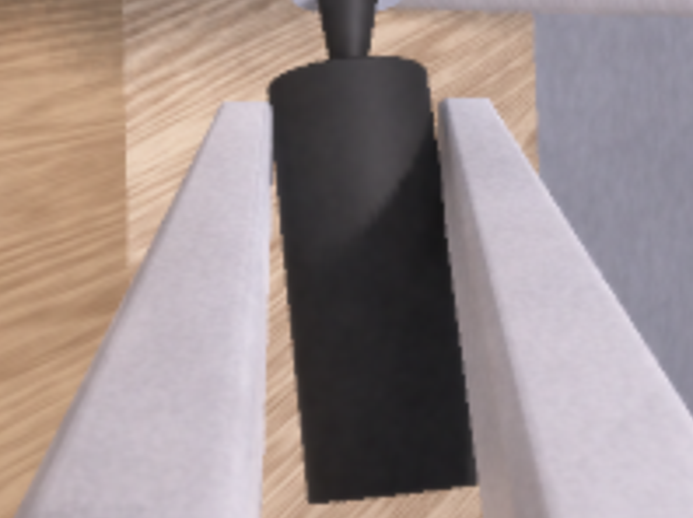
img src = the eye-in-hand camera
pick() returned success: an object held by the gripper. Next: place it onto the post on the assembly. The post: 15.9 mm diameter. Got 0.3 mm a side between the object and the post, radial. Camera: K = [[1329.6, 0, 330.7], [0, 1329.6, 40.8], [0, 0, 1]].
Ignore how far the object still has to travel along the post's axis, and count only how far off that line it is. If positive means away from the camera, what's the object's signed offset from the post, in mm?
-3 mm
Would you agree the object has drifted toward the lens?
Yes
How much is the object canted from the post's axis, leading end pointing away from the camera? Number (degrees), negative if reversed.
-0.3
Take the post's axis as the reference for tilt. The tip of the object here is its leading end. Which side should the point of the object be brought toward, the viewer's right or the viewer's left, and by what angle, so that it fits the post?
The viewer's right, 5.3°
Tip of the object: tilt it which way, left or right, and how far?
5.3° to the right
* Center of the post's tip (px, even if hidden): [348, 66]
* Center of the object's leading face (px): [346, 79]
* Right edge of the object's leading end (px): [426, 70]
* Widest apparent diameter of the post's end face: 38 px
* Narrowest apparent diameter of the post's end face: 11 px
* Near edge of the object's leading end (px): [346, 56]
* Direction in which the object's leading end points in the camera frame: [-0.11, -0.95, 0.31]
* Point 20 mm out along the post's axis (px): [352, 224]
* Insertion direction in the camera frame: [-0.02, -0.95, 0.31]
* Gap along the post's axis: 3 mm
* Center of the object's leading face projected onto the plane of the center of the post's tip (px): [346, 59]
